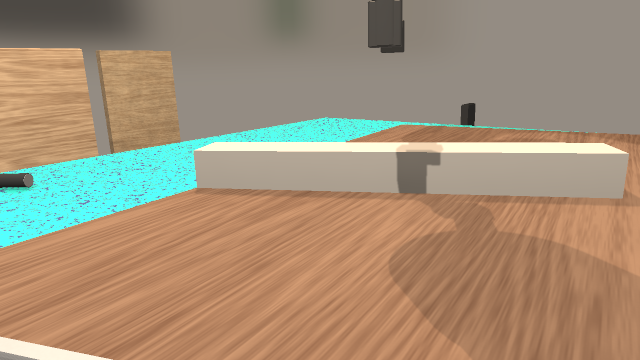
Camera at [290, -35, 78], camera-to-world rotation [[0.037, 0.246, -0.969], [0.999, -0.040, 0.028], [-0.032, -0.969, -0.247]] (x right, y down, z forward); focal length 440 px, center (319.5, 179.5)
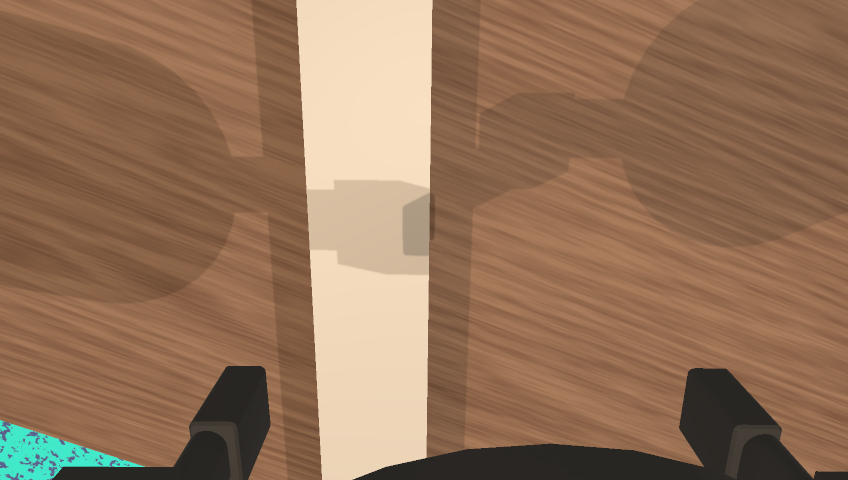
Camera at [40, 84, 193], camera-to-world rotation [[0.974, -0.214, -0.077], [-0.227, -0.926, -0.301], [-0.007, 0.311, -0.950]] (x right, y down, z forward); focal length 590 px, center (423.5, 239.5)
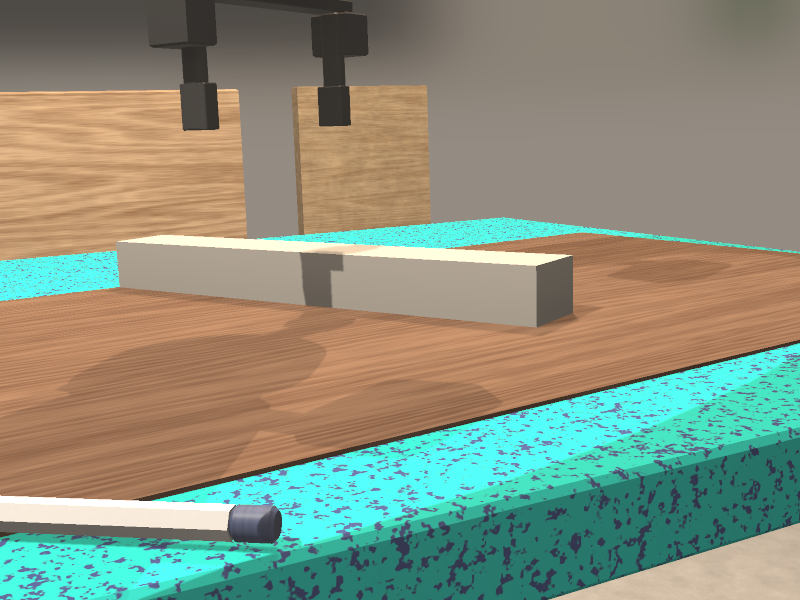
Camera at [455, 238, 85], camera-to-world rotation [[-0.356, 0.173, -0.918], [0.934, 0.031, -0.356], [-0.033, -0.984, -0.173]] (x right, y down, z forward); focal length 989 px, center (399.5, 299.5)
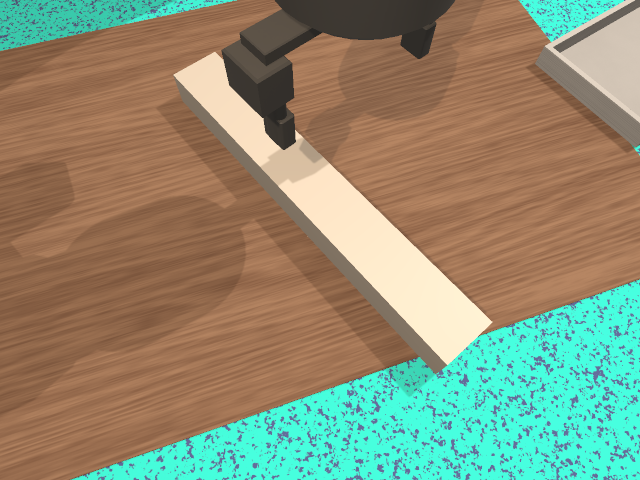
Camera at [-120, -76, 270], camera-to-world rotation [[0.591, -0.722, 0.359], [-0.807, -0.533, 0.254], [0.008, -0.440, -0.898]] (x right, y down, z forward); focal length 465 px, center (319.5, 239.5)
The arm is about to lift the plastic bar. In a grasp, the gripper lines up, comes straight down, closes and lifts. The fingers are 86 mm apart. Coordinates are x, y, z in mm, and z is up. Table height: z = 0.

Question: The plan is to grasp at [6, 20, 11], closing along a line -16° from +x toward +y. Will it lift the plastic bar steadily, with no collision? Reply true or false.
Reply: true
